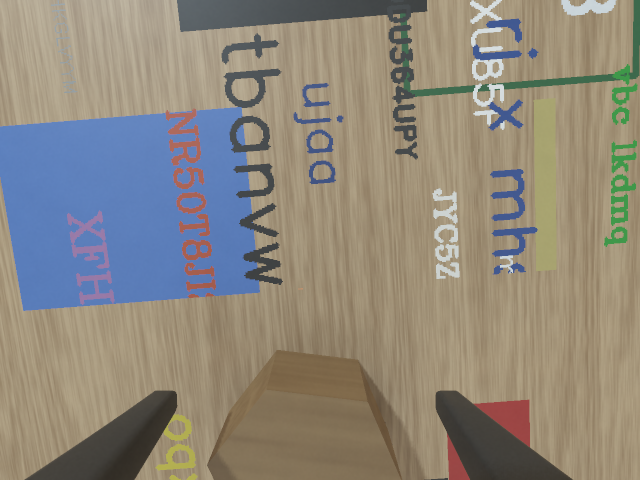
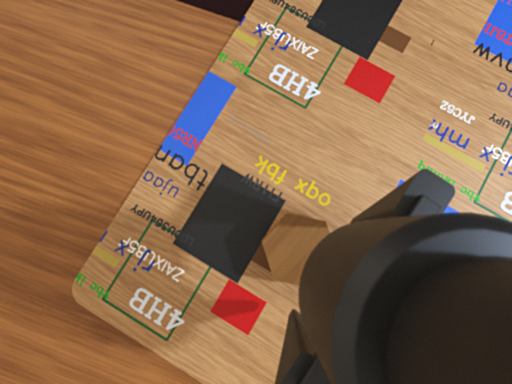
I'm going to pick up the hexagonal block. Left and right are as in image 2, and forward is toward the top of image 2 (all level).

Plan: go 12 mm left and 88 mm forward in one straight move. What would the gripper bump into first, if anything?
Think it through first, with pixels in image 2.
Path of the gripper's tip: (325, 268) to (304, 139)
Height above the table: 24 mm to 24 mm
After 18 mm, a finger hits the hexagonal block at (289, 282).
Answer: The hexagonal block
